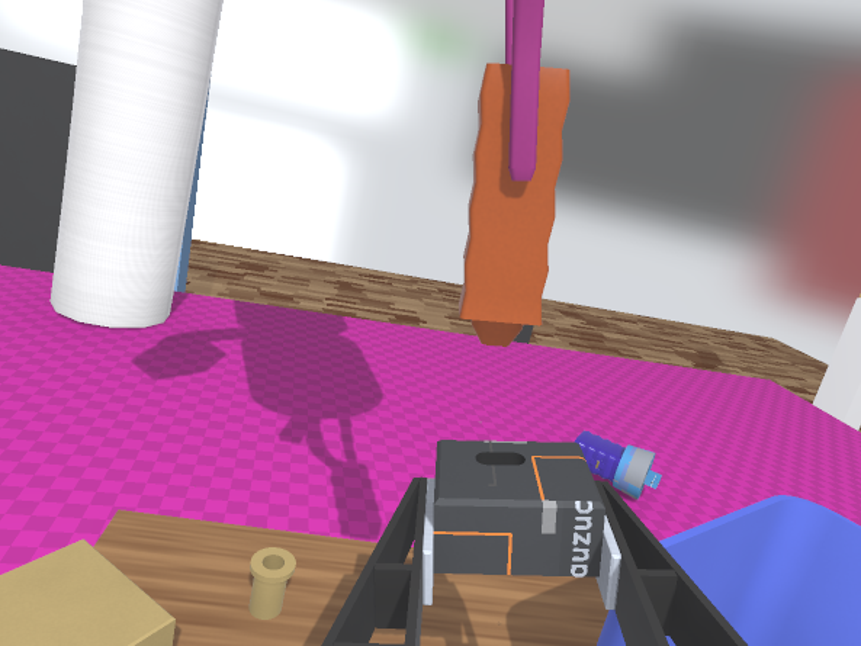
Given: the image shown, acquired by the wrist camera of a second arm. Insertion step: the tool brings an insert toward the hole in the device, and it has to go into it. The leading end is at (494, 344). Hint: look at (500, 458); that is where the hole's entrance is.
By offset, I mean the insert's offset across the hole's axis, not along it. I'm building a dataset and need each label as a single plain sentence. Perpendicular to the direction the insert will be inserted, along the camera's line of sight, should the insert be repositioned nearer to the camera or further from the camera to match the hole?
It should be repositioned further from the camera.
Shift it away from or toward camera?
Away
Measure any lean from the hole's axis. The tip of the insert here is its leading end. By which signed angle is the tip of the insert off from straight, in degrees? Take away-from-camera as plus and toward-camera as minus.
-4°
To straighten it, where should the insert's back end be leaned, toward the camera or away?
It should be leaned toward the camera.
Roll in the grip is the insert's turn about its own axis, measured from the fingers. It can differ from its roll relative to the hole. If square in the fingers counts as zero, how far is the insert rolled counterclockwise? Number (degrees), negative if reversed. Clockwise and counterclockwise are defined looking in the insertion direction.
1
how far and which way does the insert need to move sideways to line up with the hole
1.9 mm right
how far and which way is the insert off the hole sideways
1.9 mm left
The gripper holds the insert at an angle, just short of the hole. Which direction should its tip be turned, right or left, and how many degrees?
Right, 4 degrees
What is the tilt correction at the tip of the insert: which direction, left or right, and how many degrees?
Right, 4°
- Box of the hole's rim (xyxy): [475, 451, 525, 465]
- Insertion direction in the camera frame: [0.00, 0.96, 0.27]
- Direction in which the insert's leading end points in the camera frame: [-0.08, 0.97, 0.22]
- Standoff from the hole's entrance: 27.3 mm
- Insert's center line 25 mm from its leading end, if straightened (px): (499, 212)
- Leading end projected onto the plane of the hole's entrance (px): (490, 471)
